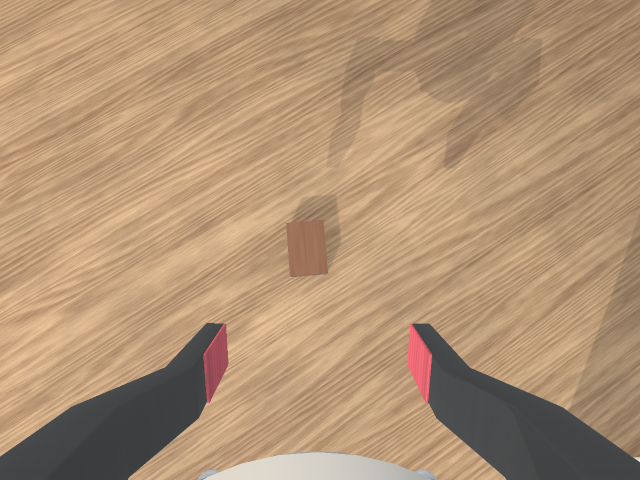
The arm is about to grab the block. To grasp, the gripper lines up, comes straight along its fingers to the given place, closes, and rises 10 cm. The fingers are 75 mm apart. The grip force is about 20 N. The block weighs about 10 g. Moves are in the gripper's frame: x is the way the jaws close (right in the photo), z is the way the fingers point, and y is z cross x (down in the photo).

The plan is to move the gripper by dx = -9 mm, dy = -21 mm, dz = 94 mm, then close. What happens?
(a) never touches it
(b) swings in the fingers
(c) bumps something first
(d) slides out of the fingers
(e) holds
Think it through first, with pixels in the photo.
Open fingertips: (253, 246) and (359, 246)
Their height above the table: 11 mm
Way in: clear.
The fingers overlap it by 11 mm from their tips.
Width at the pads: 27 mm
Once gripped, the pads press on it head-on.
Weight: about 10 g
Center of mass: (307, 249)
The pads can hold that.
Answer: e

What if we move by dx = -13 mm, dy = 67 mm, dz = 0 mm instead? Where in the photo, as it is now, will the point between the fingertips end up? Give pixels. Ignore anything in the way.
(289, 478)

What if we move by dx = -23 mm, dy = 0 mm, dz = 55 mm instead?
(278, 295)
